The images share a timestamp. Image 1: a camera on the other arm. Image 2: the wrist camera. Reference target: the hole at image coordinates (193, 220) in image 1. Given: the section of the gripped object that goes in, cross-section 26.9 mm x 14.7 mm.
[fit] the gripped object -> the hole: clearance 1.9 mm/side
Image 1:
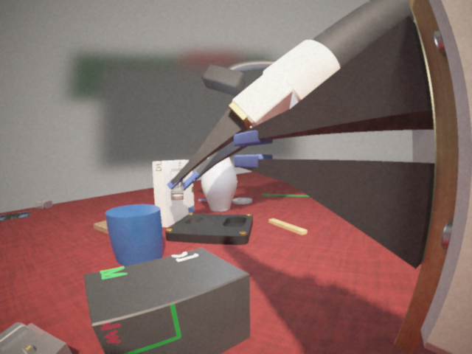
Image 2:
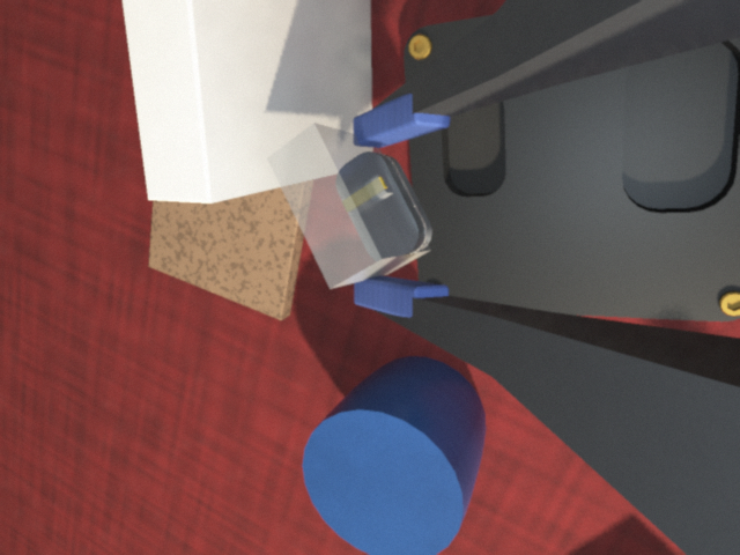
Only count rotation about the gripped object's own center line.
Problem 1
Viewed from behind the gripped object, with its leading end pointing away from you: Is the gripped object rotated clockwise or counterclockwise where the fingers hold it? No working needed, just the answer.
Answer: counterclockwise
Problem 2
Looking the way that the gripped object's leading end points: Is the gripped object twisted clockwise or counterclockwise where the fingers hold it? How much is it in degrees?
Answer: counterclockwise, 28°
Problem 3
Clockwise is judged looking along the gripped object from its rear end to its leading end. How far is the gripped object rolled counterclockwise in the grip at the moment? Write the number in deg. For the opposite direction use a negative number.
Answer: 28
